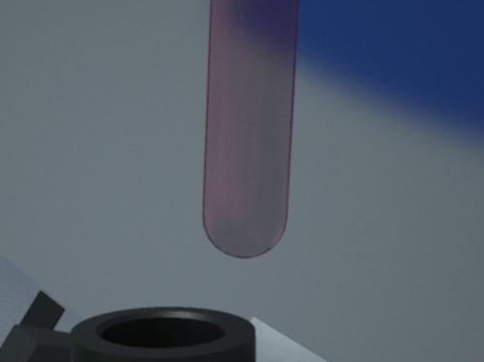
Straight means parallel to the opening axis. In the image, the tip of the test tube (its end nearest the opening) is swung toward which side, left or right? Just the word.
left

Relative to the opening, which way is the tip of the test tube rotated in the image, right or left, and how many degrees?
Left, 3 degrees

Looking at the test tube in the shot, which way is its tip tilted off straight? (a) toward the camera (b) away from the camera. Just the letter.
b

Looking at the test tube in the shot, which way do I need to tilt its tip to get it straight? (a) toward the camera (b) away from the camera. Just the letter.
a

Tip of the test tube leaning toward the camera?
No

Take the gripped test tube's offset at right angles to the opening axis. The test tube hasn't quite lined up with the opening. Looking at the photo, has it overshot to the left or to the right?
It has overshot to the right.

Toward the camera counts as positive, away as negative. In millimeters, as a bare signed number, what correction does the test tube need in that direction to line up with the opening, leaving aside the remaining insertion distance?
30.1

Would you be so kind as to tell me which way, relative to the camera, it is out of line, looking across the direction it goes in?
Away from the camera
